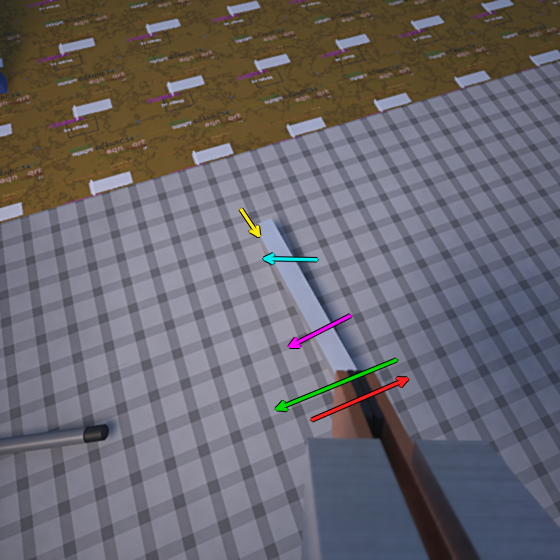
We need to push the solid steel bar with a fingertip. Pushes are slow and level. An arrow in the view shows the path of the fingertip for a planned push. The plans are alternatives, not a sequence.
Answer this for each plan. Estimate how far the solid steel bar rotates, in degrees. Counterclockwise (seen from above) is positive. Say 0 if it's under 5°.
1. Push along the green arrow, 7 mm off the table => -39
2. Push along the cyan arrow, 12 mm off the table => 19
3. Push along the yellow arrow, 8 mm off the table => 0
